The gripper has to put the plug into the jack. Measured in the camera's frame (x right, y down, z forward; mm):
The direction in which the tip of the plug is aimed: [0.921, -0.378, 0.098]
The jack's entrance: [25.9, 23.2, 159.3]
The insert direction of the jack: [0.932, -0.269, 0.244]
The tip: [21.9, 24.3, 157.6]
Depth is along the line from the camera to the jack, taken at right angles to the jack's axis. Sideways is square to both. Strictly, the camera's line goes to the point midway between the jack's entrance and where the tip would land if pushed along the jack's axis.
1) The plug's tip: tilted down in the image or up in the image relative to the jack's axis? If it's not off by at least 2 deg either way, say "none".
Up
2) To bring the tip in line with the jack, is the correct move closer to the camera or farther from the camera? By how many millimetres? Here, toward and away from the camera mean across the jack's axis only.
Farther, 1 mm
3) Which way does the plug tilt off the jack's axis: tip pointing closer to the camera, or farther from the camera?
Closer
